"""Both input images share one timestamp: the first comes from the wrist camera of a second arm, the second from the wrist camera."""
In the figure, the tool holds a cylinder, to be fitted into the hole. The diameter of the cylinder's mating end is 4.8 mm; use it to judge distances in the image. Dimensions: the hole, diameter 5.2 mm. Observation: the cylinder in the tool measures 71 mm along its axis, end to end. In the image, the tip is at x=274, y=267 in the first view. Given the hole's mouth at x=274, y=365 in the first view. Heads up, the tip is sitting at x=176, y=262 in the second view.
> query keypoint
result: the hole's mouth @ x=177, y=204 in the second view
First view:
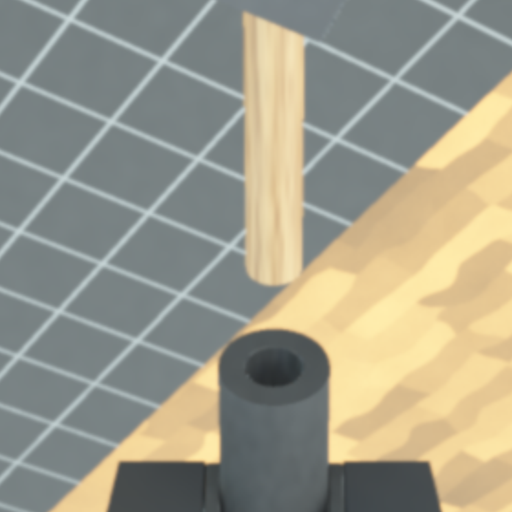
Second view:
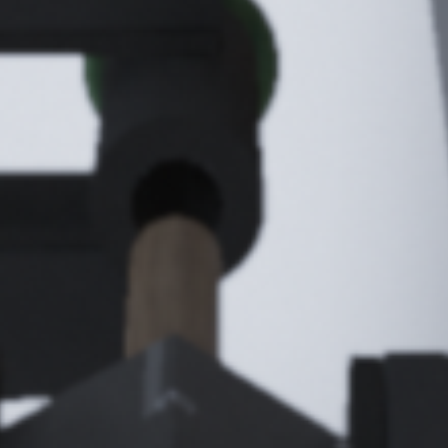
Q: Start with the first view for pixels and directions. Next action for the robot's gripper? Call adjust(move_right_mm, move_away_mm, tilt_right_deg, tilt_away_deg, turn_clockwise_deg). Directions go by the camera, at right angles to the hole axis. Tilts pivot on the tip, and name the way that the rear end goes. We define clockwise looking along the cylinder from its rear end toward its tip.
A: adjust(0.0, 0.0, 0, 0, 0)

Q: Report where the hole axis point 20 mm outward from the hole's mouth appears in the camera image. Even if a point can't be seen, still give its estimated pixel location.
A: x=273, y=183

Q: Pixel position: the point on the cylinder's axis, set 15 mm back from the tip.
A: x=273, y=122

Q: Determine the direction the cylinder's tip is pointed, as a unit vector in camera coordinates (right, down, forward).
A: [0.00, 0.88, 0.48]

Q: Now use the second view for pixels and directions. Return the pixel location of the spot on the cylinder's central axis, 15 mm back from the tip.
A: x=174, y=351

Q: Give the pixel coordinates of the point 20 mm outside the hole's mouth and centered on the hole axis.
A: x=175, y=313

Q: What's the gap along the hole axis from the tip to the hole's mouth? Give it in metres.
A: 0.011 m

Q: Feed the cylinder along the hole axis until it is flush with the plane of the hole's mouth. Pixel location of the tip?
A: x=177, y=204

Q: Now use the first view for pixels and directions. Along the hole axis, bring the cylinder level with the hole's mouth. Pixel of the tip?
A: x=274, y=365
